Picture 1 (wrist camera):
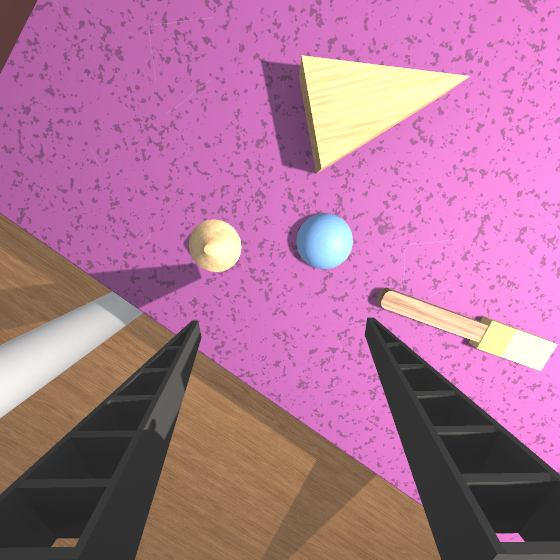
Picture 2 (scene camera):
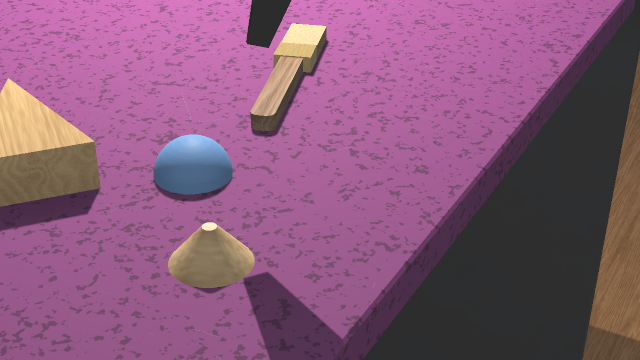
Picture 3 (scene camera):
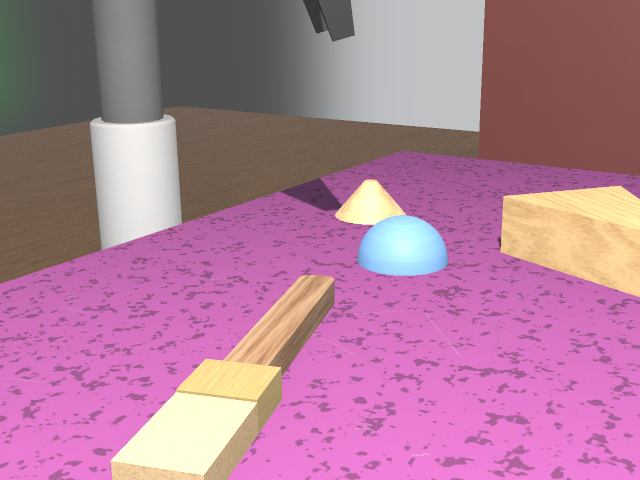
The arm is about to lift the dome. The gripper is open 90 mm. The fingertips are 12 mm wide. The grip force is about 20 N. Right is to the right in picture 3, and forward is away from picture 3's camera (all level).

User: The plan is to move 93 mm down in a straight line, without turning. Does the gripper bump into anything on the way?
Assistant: No
